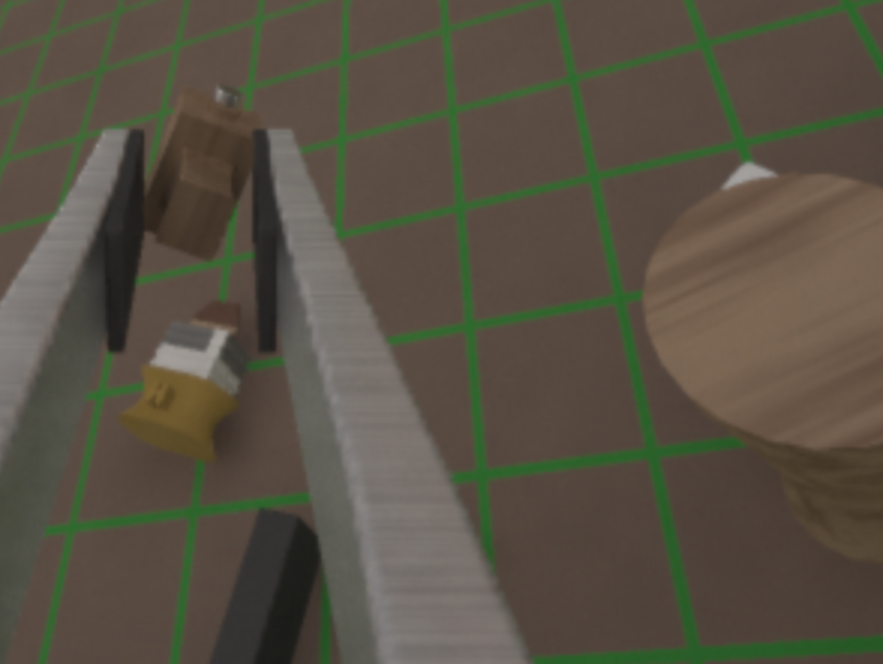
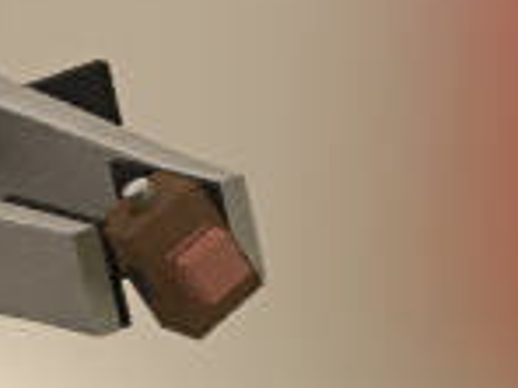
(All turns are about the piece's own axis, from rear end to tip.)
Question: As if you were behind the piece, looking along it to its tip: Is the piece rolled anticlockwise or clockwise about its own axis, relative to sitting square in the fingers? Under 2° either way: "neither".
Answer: clockwise
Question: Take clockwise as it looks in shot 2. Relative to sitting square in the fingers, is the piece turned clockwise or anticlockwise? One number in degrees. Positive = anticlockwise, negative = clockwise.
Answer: 22
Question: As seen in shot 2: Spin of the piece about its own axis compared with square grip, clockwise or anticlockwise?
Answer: anticlockwise
